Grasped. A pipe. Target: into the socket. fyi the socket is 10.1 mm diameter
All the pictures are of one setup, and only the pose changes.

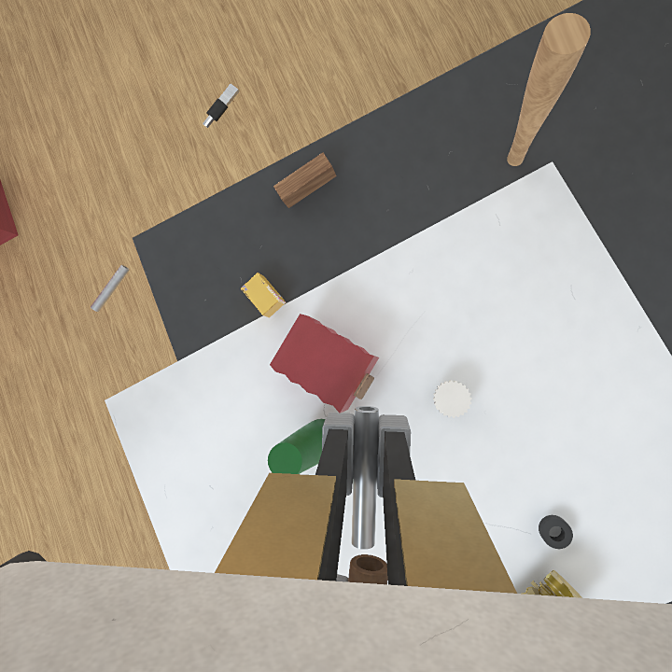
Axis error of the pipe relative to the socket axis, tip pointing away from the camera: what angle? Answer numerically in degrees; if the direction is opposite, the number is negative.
5.3
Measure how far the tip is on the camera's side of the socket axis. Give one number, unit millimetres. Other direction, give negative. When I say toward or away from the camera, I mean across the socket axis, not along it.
3
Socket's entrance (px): [369, 563]

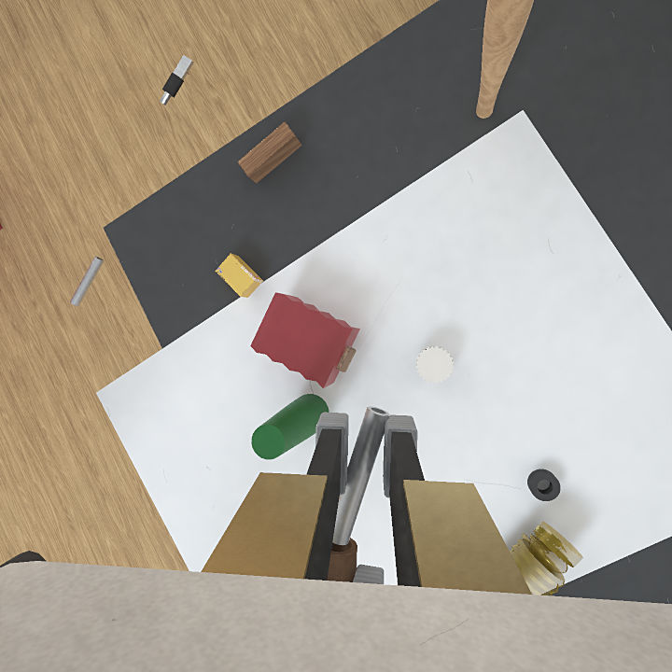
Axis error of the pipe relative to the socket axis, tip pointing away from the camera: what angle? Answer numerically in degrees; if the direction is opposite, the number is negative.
1.0
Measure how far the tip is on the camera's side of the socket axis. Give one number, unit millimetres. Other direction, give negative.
7
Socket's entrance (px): [338, 544]

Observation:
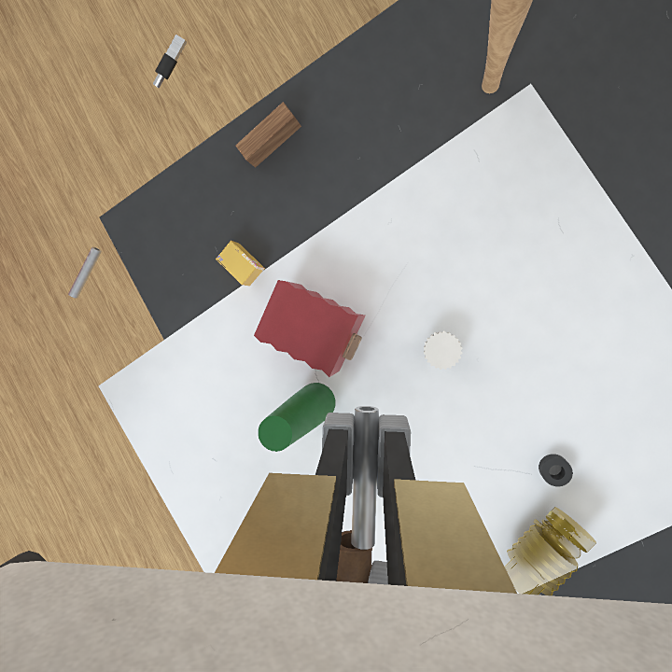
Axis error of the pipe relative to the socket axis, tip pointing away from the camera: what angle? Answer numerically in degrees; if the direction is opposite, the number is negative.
-1.8
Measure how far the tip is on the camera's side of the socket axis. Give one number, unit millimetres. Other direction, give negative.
2
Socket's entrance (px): [352, 540]

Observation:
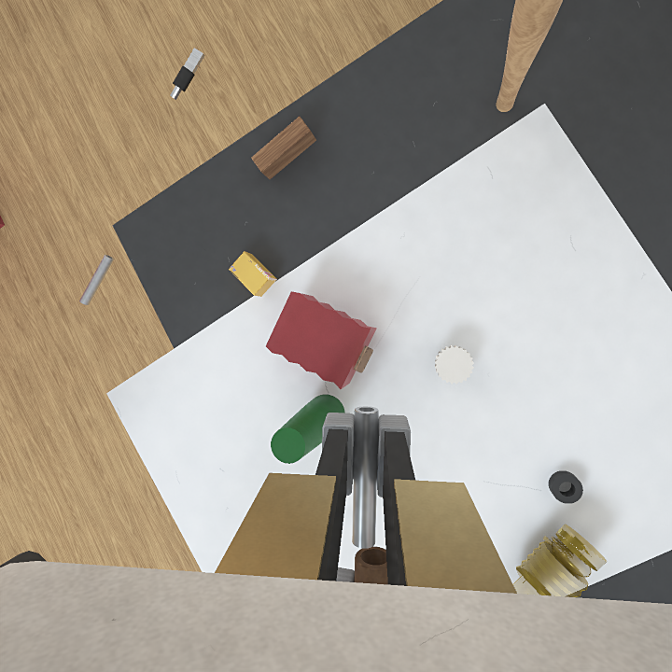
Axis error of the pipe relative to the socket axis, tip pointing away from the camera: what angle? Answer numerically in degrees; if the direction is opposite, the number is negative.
1.0
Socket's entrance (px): [374, 556]

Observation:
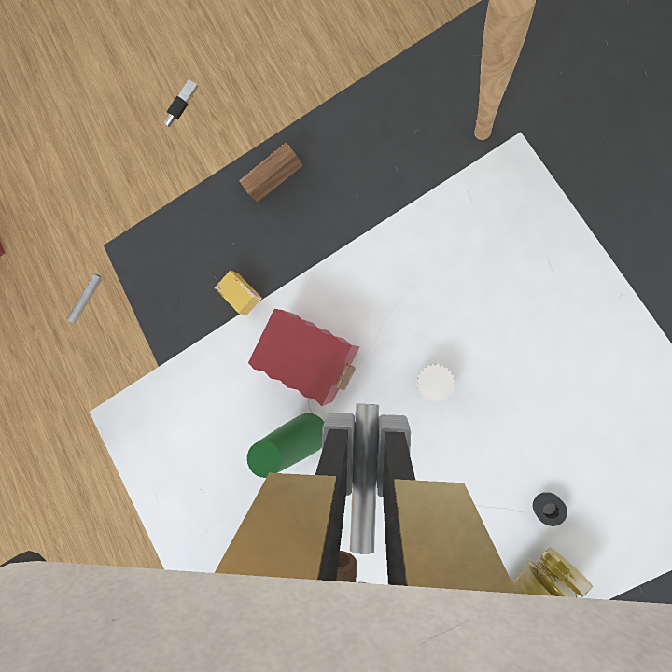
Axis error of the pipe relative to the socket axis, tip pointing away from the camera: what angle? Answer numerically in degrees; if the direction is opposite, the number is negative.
-11.6
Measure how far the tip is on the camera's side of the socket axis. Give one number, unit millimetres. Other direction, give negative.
6
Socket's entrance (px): [336, 559]

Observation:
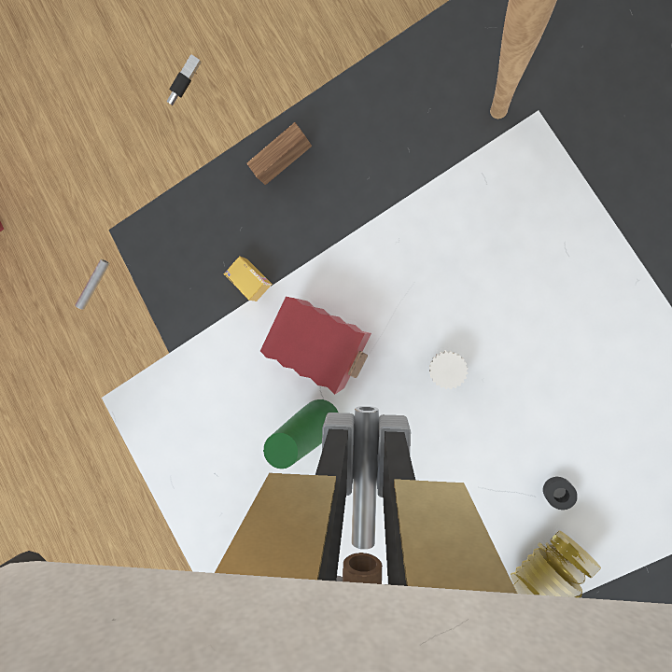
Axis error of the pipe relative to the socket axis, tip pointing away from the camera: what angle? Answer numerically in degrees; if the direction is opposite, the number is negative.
0.0
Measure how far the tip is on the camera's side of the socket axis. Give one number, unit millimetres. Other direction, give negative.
0
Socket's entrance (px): [362, 563]

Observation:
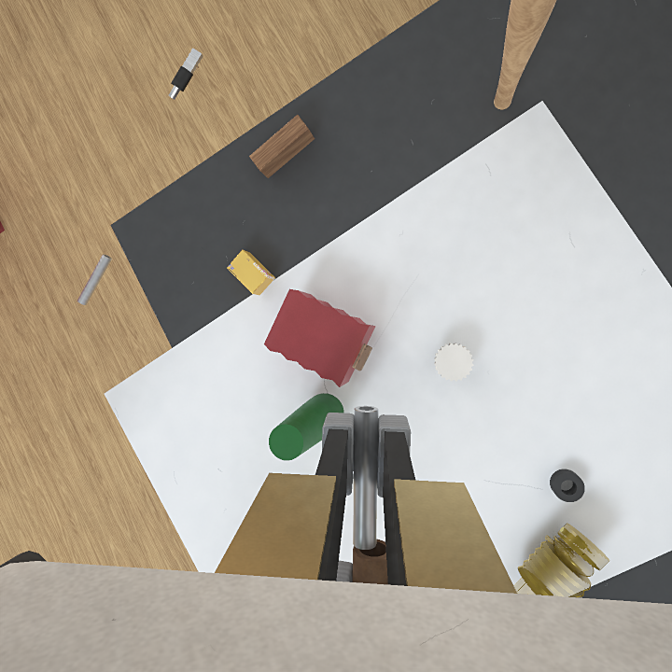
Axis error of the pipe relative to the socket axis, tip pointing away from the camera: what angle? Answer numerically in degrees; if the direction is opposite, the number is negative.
-0.3
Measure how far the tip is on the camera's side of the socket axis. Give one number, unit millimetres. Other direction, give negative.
-1
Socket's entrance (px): [373, 548]

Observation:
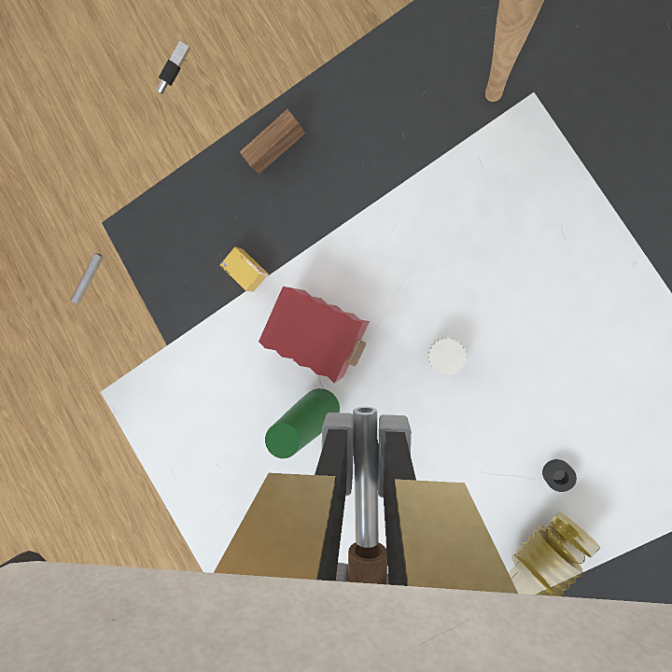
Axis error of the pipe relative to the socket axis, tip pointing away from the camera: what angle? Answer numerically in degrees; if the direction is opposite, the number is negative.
1.7
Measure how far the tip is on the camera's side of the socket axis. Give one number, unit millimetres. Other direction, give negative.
0
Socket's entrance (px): [367, 550]
